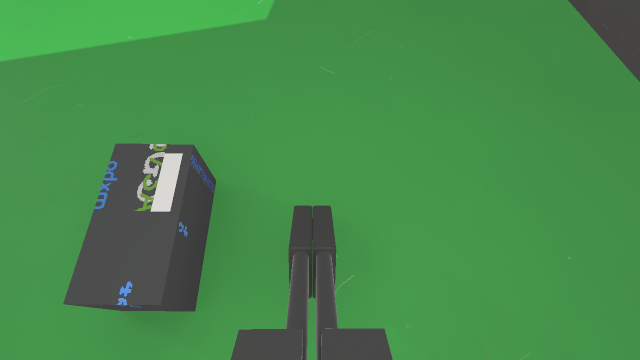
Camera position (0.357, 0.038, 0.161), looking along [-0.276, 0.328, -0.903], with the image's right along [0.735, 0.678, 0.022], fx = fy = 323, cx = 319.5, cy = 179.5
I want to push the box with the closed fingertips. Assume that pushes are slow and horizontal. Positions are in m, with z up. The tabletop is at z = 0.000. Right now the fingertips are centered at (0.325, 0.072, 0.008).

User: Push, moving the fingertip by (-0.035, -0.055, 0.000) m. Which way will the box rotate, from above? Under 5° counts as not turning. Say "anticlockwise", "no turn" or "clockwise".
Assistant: clockwise
